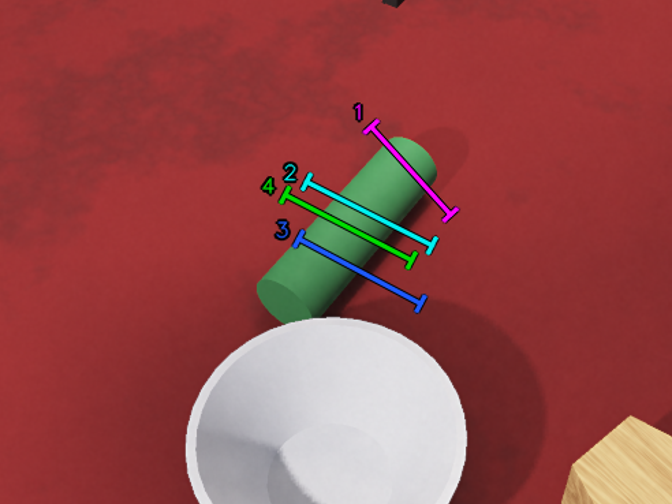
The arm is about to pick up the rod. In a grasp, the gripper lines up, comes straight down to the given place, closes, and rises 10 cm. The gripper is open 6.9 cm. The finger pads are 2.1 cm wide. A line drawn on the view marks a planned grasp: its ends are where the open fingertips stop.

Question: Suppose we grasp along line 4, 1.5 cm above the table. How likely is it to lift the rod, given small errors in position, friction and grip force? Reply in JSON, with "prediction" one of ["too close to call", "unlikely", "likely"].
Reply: {"prediction": "likely"}
